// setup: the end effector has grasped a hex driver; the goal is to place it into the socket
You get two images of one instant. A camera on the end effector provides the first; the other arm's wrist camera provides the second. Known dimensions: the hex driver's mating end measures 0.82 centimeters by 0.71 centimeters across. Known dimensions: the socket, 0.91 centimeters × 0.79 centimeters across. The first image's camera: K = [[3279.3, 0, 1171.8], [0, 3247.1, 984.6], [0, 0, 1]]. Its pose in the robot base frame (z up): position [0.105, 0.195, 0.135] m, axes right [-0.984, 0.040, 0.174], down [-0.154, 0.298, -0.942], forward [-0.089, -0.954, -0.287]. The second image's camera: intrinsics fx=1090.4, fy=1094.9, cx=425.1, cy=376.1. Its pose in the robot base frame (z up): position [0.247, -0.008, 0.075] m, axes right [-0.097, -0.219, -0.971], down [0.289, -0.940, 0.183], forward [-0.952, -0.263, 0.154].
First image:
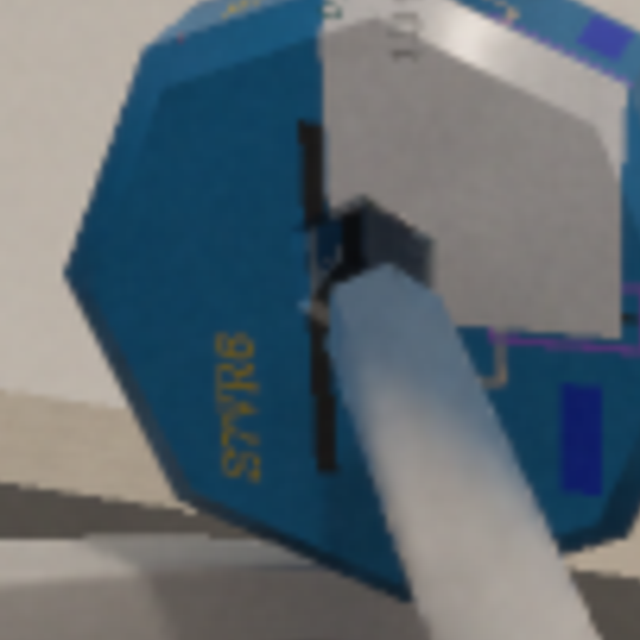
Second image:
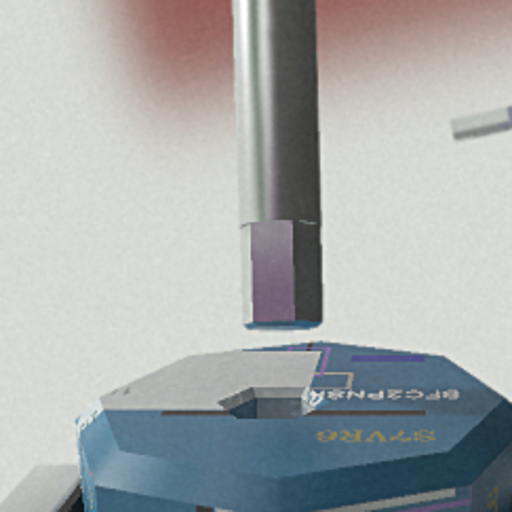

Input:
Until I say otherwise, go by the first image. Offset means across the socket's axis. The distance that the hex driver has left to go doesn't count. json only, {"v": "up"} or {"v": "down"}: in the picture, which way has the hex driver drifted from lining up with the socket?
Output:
{"v": "down"}

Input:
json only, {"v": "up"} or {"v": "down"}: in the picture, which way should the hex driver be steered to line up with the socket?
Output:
{"v": "up"}

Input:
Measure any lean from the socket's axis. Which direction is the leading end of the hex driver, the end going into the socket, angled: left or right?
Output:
left

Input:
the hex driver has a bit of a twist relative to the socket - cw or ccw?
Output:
cw
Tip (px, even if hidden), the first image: (383, 320)
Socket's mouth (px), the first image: (364, 273)
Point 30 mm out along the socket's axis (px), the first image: (250, 423)
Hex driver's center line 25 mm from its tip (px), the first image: (433, 443)
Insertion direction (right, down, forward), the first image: [0.02, -0.50, 0.87]
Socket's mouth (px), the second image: (273, 402)
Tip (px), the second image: (283, 328)
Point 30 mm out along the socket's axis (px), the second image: (258, 85)
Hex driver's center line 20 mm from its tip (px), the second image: (278, 126)
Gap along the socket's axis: 6.7 mm
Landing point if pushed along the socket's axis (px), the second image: (285, 393)
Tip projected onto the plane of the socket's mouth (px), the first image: (405, 289)

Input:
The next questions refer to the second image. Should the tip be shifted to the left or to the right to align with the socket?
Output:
Left
